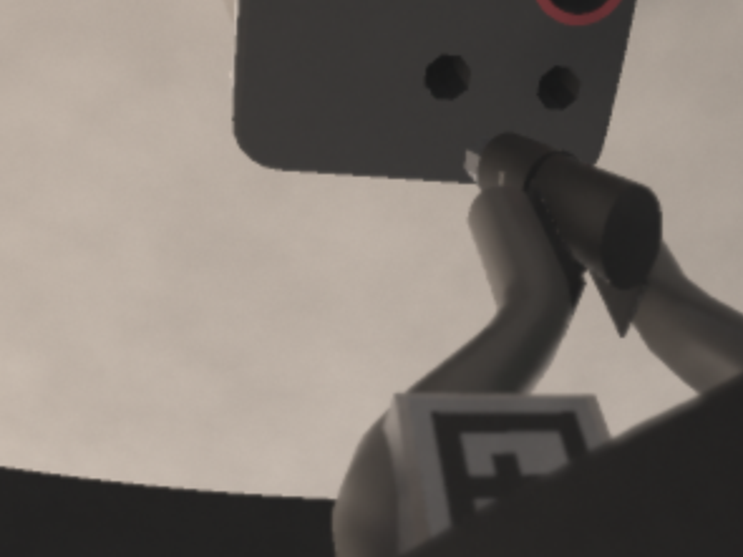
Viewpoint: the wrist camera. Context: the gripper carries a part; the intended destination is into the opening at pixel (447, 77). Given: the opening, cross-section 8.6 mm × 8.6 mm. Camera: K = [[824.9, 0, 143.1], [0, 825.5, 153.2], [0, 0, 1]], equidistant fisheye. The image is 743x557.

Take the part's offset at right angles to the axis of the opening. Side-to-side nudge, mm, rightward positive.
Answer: -4.1 mm
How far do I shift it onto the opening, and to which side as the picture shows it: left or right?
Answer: 4.1 mm to the left
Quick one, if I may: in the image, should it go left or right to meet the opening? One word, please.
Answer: left
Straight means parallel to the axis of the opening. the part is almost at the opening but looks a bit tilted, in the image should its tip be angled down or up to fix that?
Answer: its tip should be angled up.
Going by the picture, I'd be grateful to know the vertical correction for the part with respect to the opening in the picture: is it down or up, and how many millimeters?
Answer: Up, 8.4 mm
